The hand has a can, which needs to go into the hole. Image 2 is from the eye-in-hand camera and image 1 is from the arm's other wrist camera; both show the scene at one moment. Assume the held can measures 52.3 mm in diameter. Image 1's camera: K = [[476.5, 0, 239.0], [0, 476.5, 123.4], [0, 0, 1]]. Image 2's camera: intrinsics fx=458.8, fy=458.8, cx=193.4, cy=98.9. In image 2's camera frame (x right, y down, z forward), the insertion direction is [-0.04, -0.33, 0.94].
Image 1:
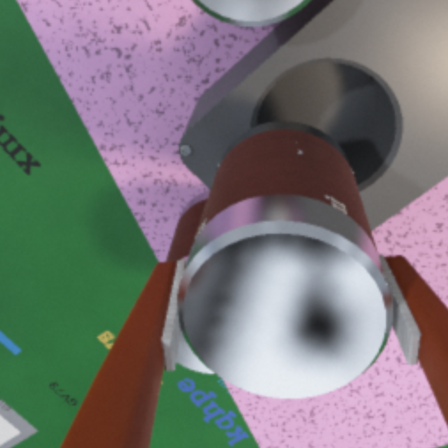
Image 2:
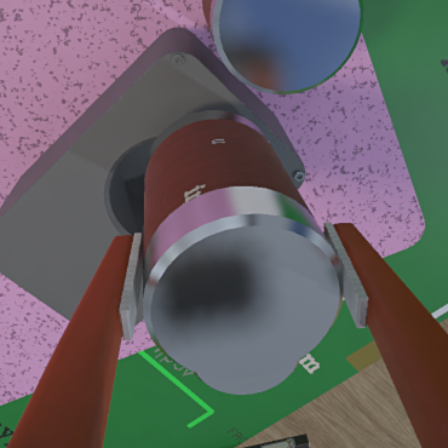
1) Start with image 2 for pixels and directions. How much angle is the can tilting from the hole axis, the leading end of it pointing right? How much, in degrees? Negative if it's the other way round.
-3

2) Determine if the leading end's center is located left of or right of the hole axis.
Right
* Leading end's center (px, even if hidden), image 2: (209, 168)
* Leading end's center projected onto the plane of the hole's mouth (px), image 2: (208, 158)
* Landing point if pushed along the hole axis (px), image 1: (283, 173)
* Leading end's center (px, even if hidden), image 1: (284, 183)
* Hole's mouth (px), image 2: (172, 197)
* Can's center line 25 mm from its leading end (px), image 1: (283, 216)

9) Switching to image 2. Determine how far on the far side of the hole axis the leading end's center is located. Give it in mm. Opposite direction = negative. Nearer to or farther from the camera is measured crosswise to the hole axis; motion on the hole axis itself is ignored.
-17.4
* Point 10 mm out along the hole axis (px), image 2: (172, 210)
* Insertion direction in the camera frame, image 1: [0.04, -0.33, 0.94]
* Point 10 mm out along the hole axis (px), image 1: (329, 142)
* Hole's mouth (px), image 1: (325, 132)
